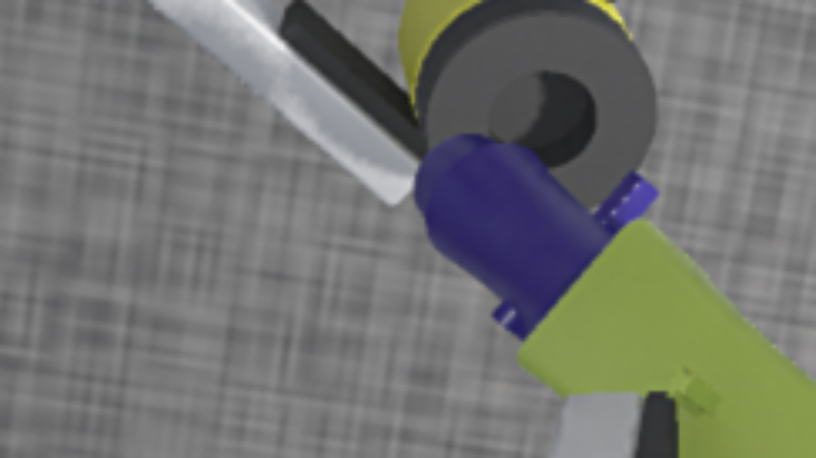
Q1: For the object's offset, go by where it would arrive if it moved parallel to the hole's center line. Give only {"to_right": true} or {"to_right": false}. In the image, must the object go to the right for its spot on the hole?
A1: {"to_right": true}
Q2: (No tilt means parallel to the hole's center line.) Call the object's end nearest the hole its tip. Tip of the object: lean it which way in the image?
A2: Right
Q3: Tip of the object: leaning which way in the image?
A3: Left
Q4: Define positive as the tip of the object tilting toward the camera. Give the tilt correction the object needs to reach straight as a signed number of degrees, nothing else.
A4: -11
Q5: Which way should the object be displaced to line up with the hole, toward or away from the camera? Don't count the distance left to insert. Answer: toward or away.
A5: away
